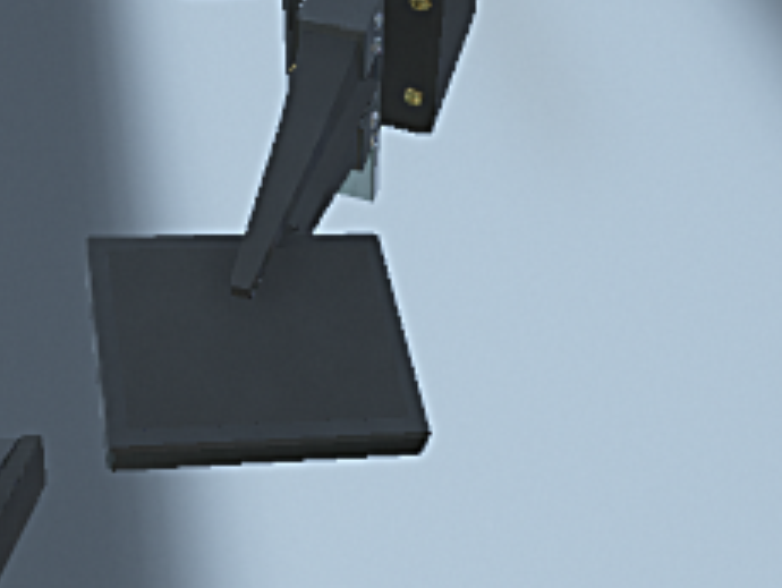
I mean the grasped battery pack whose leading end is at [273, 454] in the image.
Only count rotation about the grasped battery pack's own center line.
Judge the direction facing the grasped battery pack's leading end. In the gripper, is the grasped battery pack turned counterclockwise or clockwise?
clockwise
